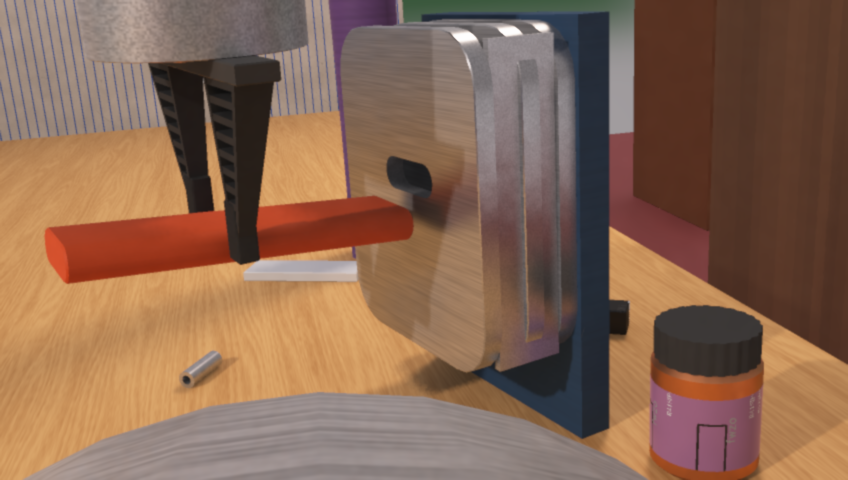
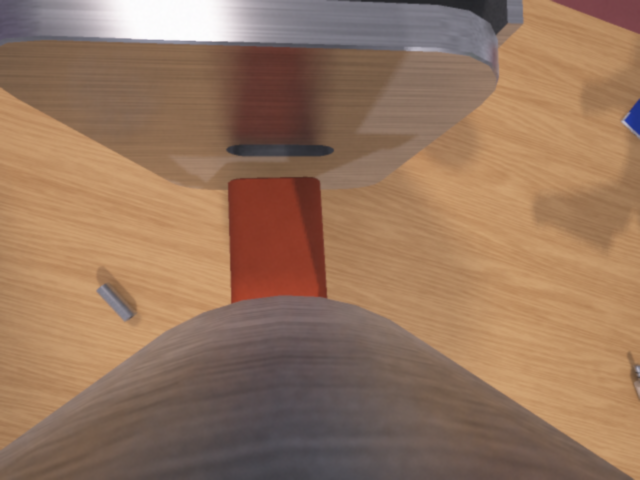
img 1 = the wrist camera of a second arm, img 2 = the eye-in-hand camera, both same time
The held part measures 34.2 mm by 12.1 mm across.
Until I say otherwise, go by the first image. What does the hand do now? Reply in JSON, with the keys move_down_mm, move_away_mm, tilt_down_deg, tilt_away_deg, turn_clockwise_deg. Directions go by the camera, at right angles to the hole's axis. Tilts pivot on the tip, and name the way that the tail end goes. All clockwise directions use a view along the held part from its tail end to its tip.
{"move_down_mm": -13.9, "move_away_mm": -6.9, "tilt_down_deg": 5, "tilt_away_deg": 3, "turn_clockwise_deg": -2}
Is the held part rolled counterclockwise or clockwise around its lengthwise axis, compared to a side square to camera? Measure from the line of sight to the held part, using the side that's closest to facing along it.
clockwise
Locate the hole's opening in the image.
[408, 176]
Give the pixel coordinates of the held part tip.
[391, 216]
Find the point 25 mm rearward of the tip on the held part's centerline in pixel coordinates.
[332, 223]
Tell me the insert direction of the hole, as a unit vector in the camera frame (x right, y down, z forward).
[0.86, -0.19, 0.48]
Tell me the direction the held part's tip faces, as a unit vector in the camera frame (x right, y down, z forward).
[0.84, -0.11, 0.52]
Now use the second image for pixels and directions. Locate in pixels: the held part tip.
[274, 181]
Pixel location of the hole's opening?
[281, 151]
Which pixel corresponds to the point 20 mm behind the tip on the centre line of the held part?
[277, 234]
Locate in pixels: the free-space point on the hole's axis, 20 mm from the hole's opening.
[282, 211]
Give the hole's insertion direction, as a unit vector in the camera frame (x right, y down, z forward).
[-0.02, -1.00, 0.02]
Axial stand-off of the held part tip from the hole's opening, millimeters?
7.0 mm
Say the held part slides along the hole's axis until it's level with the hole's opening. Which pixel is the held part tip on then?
[274, 163]
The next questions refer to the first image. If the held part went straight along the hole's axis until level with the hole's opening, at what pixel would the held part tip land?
[407, 213]
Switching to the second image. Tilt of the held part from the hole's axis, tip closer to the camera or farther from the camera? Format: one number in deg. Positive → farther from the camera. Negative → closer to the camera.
+5
